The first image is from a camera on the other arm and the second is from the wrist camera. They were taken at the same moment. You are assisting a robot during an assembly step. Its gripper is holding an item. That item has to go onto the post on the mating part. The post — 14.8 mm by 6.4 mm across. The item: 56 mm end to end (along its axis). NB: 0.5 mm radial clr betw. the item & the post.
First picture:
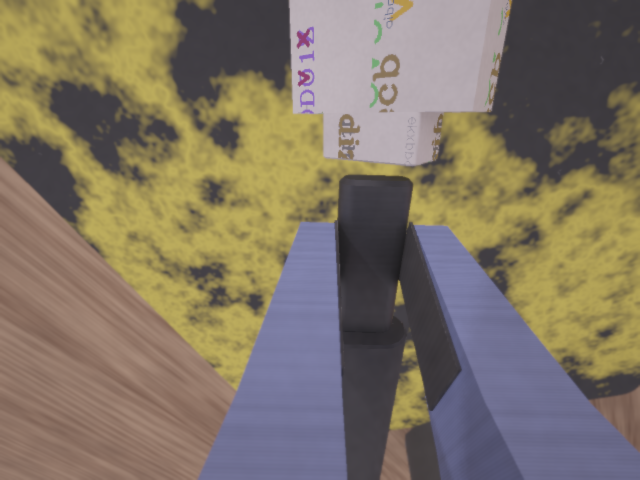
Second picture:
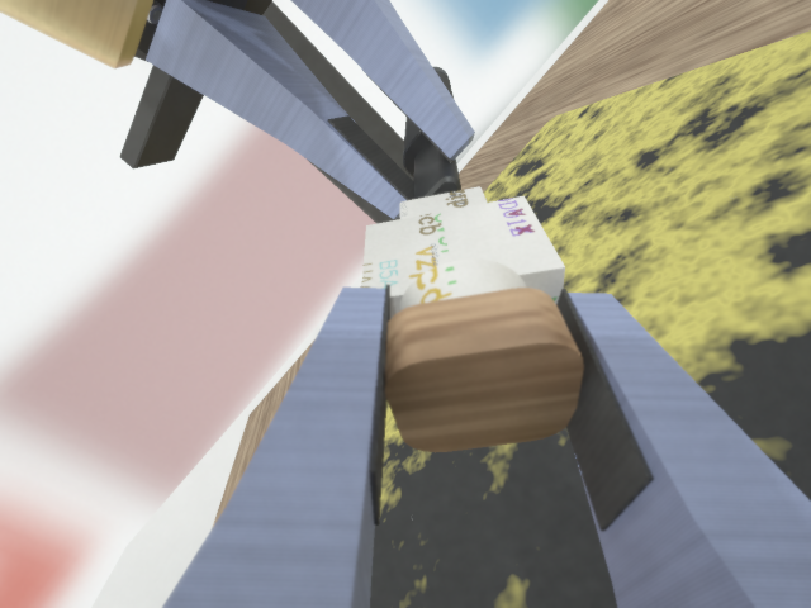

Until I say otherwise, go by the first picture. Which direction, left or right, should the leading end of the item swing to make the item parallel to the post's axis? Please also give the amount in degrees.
2° left
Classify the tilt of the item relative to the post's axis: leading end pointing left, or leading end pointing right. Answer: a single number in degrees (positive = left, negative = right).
-2
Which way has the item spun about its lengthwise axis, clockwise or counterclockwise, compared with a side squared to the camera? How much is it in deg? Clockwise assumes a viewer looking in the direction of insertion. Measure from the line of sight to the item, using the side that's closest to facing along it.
29° clockwise
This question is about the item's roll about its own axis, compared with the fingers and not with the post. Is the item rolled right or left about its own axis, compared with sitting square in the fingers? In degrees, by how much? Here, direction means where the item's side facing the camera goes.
12° right
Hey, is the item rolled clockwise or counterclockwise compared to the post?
Clockwise
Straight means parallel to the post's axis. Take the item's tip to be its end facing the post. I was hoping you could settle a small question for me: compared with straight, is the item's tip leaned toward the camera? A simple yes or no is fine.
Yes
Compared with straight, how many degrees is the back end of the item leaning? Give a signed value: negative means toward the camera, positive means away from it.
+3°
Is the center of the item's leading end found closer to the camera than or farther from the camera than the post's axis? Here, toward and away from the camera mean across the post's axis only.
Farther
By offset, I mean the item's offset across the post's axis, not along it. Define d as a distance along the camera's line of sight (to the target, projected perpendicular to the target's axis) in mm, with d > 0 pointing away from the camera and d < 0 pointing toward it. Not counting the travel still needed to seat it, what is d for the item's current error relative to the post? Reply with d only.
2.3
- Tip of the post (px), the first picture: [376, 177]
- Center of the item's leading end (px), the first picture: [378, 158]
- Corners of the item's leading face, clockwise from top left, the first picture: [321, 158], [352, 153], [438, 159], [414, 166]
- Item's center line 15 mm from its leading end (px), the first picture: [384, 74]
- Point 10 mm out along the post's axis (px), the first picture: [382, 124]
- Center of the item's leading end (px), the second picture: [442, 215]
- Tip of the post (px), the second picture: [436, 202]
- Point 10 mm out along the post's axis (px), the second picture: [438, 221]
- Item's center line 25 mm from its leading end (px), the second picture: [456, 275]
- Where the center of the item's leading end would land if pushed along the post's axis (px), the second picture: [442, 208]
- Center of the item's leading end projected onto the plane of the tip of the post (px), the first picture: [376, 175]
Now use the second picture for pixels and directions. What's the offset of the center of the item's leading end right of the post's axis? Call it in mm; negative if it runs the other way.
+1.2
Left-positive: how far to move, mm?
1.2 mm
